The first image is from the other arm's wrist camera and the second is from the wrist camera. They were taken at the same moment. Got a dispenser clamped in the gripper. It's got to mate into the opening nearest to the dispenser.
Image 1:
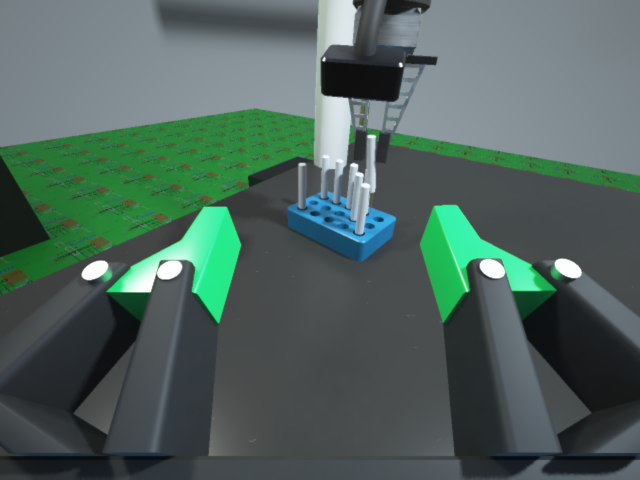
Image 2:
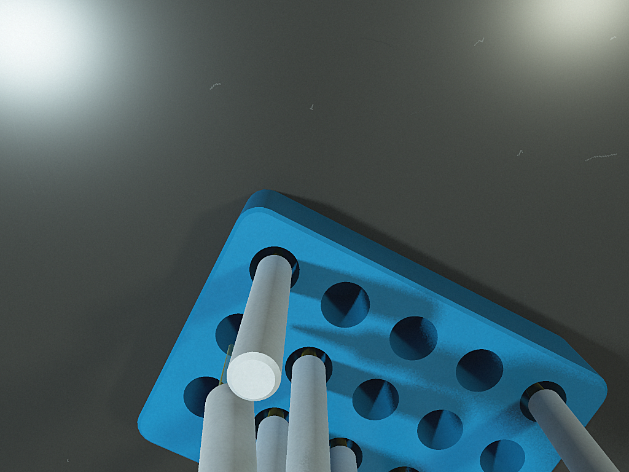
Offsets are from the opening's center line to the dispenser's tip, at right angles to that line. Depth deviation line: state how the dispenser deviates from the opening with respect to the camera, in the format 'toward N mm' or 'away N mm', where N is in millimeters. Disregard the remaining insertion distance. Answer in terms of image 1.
toward 7.8 mm

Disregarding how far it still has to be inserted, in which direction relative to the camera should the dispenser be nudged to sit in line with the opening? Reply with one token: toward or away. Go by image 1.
away

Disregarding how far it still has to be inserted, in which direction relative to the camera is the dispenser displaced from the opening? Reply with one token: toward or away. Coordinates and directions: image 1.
toward

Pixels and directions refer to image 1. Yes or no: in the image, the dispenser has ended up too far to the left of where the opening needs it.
Yes

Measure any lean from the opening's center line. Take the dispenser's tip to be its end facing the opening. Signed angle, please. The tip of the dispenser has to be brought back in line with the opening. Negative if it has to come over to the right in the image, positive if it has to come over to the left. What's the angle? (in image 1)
7.2°

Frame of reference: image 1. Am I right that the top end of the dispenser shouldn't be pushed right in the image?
No

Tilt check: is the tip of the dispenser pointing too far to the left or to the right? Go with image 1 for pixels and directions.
right
